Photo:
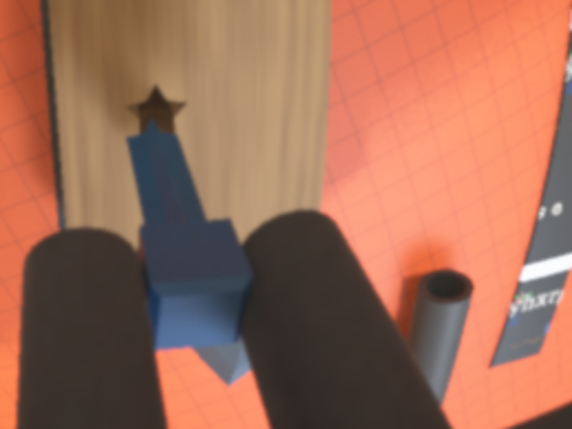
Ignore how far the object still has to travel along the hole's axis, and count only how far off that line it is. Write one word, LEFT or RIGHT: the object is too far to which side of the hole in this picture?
LEFT
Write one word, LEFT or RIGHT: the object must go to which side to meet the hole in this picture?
RIGHT
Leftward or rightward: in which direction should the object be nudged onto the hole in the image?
Rightward
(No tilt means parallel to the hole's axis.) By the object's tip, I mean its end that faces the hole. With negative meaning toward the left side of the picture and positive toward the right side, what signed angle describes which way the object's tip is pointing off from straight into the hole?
-4°
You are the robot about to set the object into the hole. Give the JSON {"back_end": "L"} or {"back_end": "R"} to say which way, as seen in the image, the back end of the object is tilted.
{"back_end": "R"}
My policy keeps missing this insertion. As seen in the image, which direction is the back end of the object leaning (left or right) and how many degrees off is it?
Right, 4 degrees
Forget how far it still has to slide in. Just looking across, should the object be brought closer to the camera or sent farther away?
closer
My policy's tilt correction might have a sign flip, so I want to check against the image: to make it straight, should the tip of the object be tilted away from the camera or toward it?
The tip should be tilted away from the camera.
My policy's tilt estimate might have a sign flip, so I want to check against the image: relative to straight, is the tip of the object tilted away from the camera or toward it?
The tip is tilted toward the camera.
